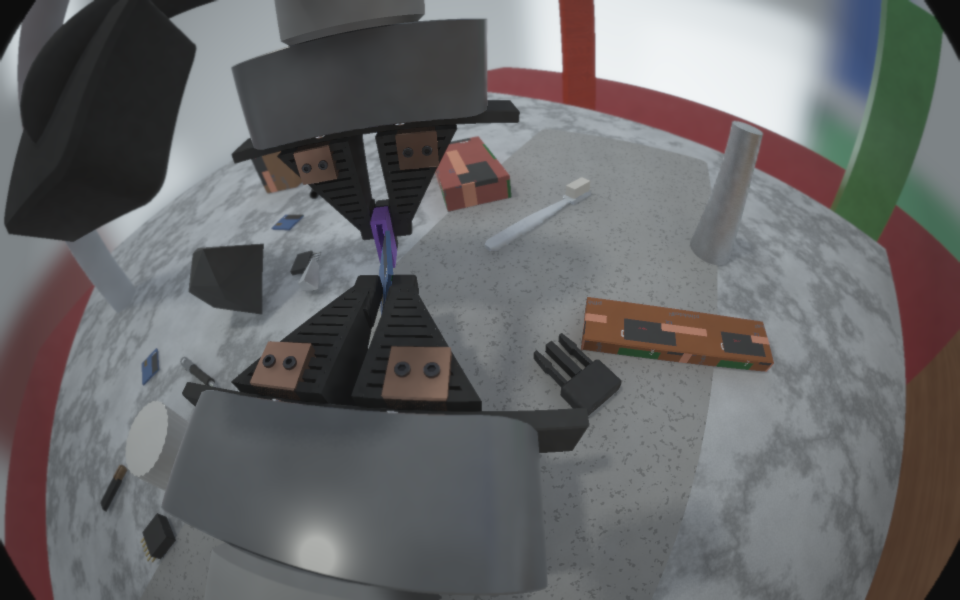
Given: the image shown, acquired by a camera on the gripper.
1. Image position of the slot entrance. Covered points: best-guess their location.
(383, 245)
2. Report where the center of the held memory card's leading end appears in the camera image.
(384, 252)
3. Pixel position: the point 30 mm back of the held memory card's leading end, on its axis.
(386, 294)
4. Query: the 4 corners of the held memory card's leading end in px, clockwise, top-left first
(385, 230), (390, 230), (383, 272), (378, 271)
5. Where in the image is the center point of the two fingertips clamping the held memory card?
(388, 283)
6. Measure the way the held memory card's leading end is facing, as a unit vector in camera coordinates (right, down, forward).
[-0.25, -0.68, 0.69]
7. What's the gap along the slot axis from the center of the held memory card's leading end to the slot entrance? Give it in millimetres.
10.9 mm
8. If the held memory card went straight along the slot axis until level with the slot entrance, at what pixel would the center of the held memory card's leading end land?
(386, 239)
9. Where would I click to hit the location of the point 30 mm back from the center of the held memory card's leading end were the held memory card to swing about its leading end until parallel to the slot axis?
(377, 295)
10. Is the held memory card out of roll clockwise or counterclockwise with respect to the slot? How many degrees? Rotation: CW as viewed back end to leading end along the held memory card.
Clockwise, 18°
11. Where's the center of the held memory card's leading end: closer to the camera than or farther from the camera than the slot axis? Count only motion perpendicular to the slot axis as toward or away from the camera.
Closer
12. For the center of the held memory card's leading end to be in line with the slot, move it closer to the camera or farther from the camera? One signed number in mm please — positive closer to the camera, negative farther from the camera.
-4.2
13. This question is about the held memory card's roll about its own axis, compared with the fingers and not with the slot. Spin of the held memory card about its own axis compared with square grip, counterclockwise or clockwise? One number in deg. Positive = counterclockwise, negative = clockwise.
-19
